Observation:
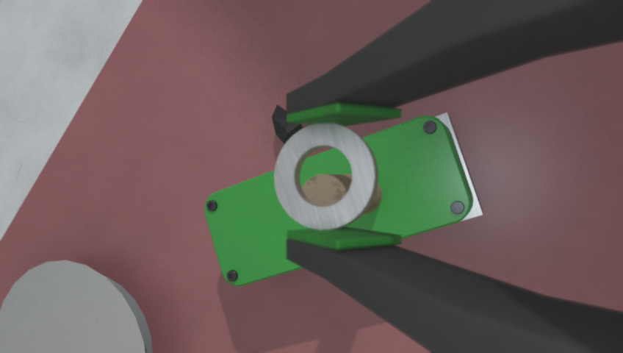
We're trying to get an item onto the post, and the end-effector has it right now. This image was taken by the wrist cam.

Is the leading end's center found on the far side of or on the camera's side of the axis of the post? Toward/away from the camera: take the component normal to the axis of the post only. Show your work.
Leading end at [327, 176], post at [323, 199]
Gap along the axis ≈ 10.4 mm
Pushed straight on, it lands at [338, 176]
Its miss has a component of 16.7 px towards the camera
Scale that way ≈ 3.1 px/mm
Offset = 16.7 / 3.1 = 5.4 mm
So: Camera's side
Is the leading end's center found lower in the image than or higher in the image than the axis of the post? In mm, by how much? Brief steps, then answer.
Leading end at [327, 176], post at [323, 199]
Gap along the axis ≈ 10.4 mm
Pushed straight on, it lands at [338, 176]
Its miss has a component of 21.3 px up in the image
Scale that way ≈ 3.26 px/mm
Offset = 21.3 / 3.26 = 6.5 mm
So: 6.5 mm higher
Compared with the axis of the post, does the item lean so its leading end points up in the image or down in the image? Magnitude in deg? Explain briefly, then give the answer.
Leading end at [327, 176]
10 mm back along its center line: [315, 174]
If it were straight, that would be at [316, 177]
The difference has a component of 2.4 px up in the image
At about 3.72 px/mm, that's 2.4 / 3.72 = 0.6 mm
Its rear end leans asin(0.6 / 10) = 3° that way, so its leading end points down in the image
So: 3° down
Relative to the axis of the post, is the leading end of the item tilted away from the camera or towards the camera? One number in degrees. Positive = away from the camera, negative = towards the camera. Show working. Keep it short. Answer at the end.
Leading end at [327, 176]
10 mm back along its center line: [315, 174]
If it were straight, that would be at [316, 177]
The difference has a component of 0.8 px away from the camera
At about 3.52 px/mm, that's 0.8 / 3.52 = 0.2 mm
Its rear end leans asin(0.2 / 10) = 1° that way, so its leading end points towards the camera
So: -1
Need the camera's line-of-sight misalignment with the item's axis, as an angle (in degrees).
20
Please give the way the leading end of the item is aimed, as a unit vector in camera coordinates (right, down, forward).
[0.36, 0.06, 0.93]
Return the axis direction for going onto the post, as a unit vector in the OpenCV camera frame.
[0.34, 0.00, 0.94]
